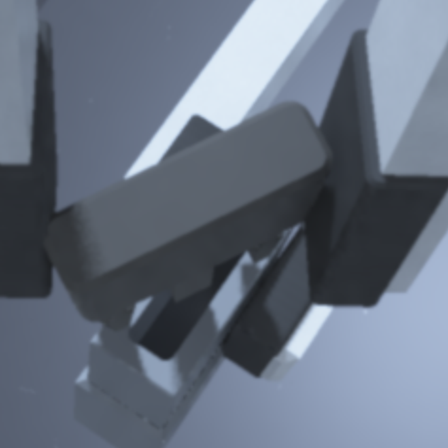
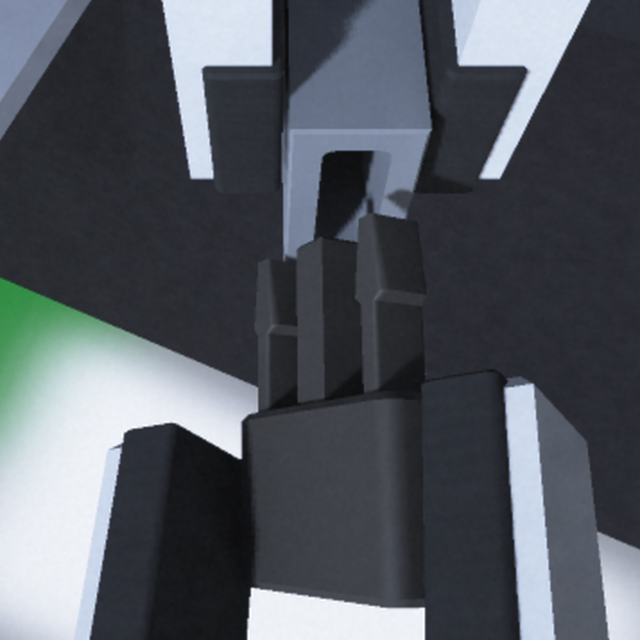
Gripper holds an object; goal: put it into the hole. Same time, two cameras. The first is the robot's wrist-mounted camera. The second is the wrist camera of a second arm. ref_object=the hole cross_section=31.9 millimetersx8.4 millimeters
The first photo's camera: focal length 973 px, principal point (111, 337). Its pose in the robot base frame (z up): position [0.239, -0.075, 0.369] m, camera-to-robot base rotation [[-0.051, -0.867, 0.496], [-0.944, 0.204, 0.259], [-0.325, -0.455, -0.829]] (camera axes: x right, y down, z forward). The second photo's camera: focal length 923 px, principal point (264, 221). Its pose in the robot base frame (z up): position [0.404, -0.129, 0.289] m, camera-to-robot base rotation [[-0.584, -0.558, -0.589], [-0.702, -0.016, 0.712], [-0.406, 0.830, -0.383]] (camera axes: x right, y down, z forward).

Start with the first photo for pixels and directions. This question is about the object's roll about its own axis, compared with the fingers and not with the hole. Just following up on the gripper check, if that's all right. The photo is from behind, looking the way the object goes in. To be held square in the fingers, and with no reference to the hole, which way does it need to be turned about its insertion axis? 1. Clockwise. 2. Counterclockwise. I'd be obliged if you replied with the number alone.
1
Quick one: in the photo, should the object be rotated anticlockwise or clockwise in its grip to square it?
It should be rotated clockwise in its grip.
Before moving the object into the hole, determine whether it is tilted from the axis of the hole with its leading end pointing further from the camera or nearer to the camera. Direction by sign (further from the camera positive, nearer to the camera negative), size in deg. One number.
+10.8
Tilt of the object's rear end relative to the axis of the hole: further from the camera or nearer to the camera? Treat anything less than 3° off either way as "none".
nearer
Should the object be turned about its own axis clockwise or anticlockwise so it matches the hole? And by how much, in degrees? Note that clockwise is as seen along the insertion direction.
anticlockwise, 30.1°
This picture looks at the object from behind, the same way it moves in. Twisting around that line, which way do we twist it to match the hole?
Counterclockwise.
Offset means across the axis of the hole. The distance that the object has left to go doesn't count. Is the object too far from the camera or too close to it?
Too close to the camera, by 2 mm.
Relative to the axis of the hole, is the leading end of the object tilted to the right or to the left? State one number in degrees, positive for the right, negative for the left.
+3.0
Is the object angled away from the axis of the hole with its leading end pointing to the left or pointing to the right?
right
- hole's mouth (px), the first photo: (200, 274)
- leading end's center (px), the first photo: (182, 274)
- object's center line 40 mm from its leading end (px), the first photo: (185, 203)
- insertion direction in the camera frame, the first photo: [-0.05, 0.30, 0.95]
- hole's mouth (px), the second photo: (347, 216)
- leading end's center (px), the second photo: (331, 244)
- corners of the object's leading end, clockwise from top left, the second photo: (256, 263), (371, 212), (419, 221), (300, 269)
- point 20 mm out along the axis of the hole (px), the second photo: (354, 358)
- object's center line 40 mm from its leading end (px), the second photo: (338, 560)
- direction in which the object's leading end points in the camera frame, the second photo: [0.00, -0.96, 0.30]
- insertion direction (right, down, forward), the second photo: [0.00, -0.88, 0.48]
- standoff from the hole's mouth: 3 mm
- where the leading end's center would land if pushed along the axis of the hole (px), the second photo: (331, 225)
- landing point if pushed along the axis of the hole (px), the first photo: (180, 280)
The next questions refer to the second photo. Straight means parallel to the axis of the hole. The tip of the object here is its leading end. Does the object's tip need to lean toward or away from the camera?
It needs to lean away from the camera.
